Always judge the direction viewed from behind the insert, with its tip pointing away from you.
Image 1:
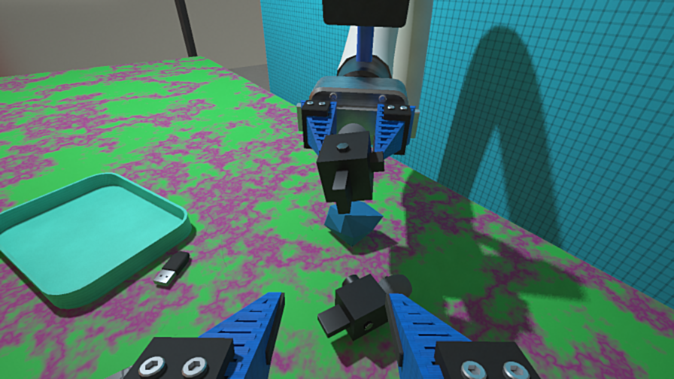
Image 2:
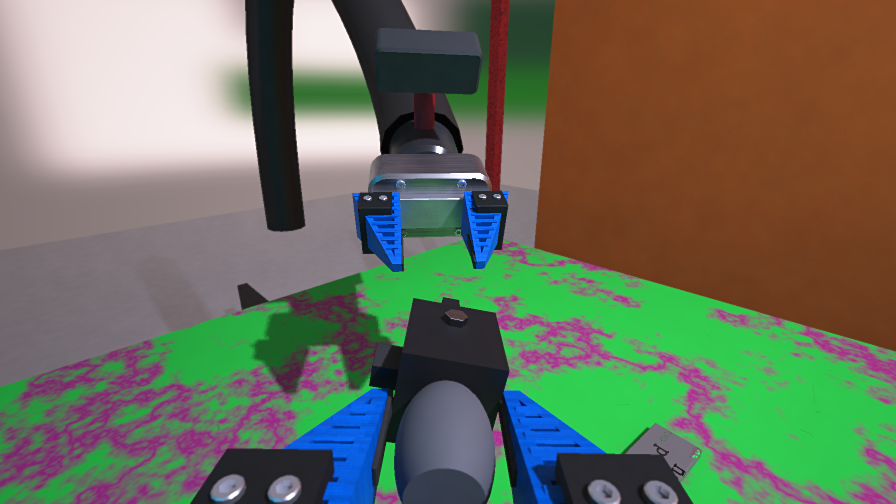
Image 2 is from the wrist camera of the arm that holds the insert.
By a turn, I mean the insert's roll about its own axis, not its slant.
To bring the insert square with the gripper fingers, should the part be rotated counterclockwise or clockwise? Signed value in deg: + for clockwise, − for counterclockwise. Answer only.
-10
